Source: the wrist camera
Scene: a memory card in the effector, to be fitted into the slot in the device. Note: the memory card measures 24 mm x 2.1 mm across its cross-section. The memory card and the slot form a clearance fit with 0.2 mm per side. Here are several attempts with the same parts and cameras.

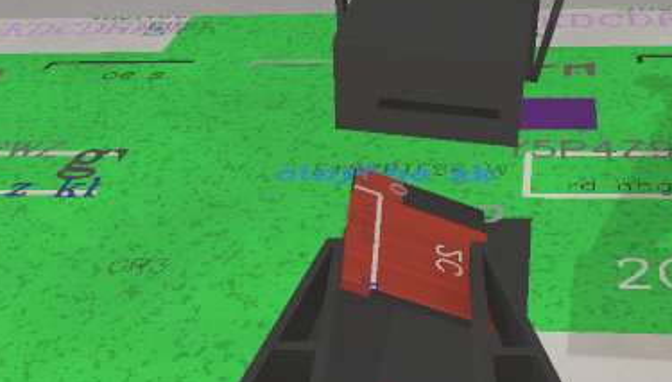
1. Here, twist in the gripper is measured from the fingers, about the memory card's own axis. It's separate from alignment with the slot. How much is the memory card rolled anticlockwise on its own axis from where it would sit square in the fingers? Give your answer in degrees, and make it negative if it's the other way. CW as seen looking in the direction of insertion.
-21
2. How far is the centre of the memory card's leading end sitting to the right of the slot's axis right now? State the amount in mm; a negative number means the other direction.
0.1
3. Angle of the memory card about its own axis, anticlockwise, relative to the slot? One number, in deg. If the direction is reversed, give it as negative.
-21
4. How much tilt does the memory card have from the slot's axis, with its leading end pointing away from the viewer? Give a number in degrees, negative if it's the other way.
8
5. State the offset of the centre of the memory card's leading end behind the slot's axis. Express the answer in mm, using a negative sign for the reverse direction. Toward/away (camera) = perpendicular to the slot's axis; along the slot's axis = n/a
0.0
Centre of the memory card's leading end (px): x=419, y=192
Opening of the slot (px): x=438, y=108
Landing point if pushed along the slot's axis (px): x=438, y=108
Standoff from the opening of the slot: 27.1 mm

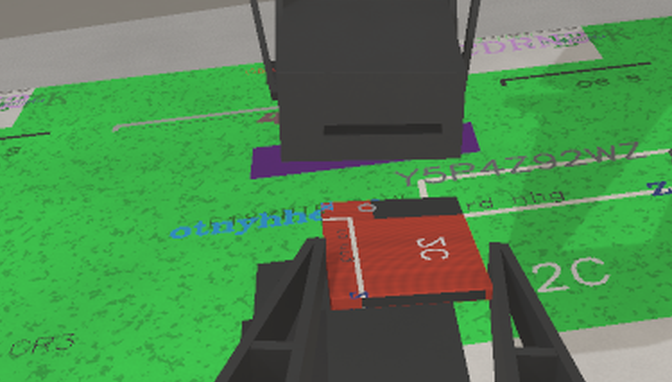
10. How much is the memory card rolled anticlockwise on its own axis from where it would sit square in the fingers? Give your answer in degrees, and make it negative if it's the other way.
1
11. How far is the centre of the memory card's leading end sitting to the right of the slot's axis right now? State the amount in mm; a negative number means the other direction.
-0.4
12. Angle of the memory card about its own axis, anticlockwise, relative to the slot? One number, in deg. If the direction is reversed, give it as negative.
0
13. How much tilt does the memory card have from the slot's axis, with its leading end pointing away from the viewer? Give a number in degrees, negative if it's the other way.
9
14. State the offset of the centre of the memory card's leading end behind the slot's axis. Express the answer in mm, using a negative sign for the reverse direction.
-2.7
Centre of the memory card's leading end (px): x=389, y=204
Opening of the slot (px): x=383, y=129
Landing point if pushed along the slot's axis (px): x=380, y=118
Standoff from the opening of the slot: 30.1 mm

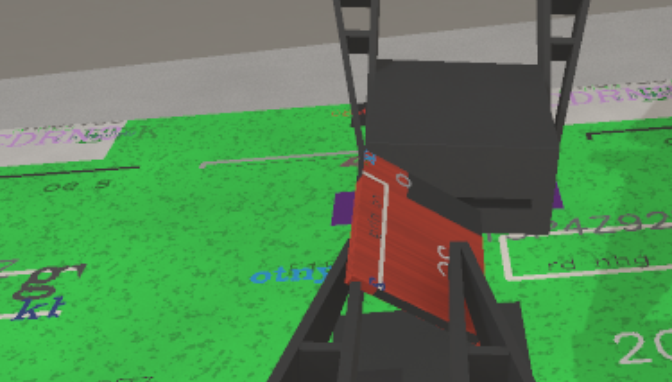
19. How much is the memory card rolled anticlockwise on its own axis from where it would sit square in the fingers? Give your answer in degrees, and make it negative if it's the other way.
-31
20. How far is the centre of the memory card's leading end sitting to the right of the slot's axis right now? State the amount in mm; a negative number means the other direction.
-9.4
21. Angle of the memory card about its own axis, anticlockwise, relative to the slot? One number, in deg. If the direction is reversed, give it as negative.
-31
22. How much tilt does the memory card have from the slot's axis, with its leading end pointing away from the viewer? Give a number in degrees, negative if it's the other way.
-3
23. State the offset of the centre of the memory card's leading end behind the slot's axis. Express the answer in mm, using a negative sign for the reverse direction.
-16.9
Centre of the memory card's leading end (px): x=421, y=184
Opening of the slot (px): x=472, y=202
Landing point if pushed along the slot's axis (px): x=421, y=131
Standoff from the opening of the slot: 19.0 mm

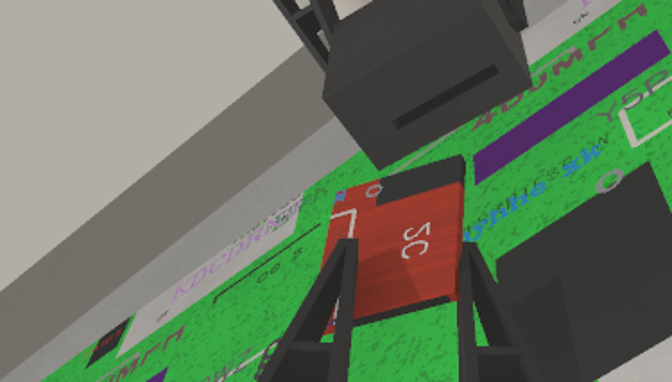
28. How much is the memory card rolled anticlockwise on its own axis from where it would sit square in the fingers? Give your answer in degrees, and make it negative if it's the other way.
26
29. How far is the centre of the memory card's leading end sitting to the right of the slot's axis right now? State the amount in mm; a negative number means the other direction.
-8.8
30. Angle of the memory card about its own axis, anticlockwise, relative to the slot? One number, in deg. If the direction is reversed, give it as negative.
-8
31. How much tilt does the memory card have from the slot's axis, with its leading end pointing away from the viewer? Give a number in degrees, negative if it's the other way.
-8
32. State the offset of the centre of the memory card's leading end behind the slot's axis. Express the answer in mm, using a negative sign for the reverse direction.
-0.8
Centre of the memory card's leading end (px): x=399, y=176
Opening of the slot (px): x=444, y=97
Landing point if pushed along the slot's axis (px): x=401, y=94
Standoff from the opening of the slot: 30.8 mm

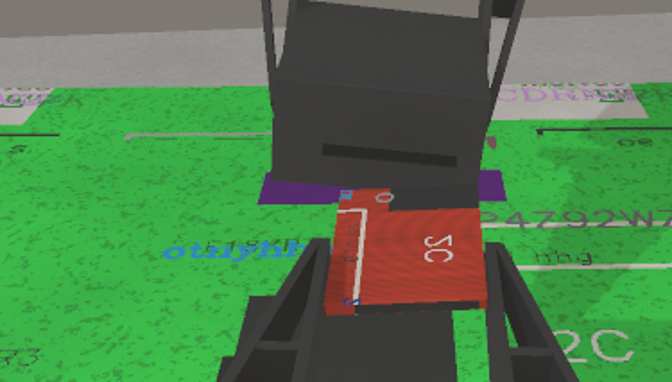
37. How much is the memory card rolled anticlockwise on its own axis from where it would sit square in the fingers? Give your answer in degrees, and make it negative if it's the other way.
5
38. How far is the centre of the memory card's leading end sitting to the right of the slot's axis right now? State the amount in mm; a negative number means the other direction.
3.7
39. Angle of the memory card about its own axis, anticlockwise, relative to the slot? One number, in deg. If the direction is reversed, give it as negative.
9
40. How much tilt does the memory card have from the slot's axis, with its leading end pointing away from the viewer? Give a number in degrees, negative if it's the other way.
0
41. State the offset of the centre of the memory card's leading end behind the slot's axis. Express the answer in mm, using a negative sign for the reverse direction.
3.9
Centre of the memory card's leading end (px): x=409, y=192
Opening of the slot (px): x=390, y=155
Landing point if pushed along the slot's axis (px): x=410, y=175
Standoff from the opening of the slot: 5.7 mm
